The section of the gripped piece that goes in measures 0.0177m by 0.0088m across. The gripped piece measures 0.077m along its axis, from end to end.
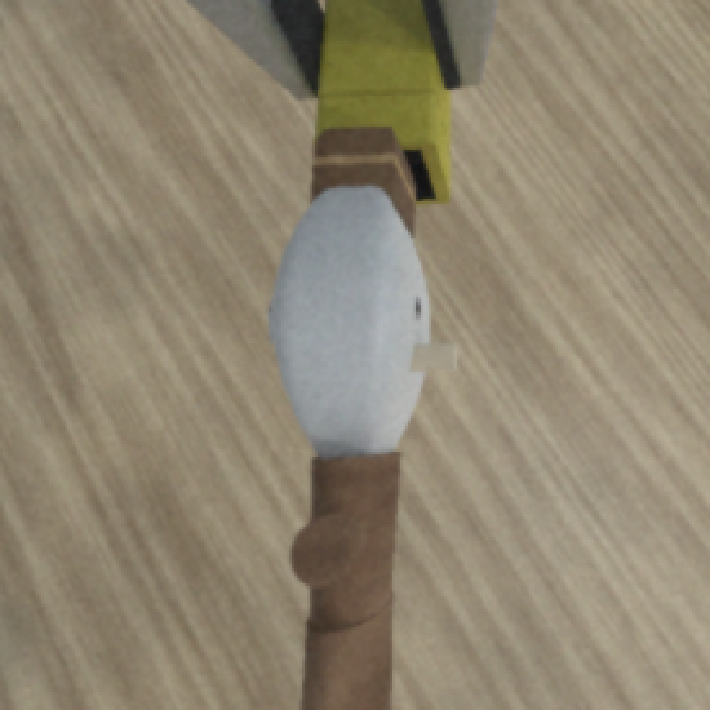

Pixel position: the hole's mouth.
(388, 178)
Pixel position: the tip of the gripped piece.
(370, 150)
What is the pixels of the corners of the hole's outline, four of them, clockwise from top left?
(331, 152), (421, 149), (437, 200), (361, 203)
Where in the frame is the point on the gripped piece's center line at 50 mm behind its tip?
(351, 648)
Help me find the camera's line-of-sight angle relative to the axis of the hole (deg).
69.8°
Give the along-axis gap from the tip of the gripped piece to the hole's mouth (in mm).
1.2 mm
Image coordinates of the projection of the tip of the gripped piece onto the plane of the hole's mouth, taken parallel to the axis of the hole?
(370, 141)
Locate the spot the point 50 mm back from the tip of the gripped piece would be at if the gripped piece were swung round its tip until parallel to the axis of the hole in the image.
(346, 654)
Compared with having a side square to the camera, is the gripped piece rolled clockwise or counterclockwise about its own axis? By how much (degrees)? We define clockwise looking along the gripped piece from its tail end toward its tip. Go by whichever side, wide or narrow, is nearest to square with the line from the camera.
Counterclockwise, 11.0°
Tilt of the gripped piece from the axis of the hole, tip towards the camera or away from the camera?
Towards
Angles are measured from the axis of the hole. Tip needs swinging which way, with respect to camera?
Away from the camera.
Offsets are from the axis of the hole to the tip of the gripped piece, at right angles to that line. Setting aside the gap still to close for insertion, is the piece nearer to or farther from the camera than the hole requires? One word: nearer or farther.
nearer
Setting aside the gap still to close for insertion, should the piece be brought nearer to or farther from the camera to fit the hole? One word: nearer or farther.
farther
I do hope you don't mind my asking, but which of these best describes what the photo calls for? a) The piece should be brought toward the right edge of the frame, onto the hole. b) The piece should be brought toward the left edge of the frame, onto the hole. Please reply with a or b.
a
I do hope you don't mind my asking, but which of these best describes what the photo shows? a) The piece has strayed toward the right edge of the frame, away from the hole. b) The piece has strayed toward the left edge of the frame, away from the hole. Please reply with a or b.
b
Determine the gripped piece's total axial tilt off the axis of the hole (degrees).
2.3°
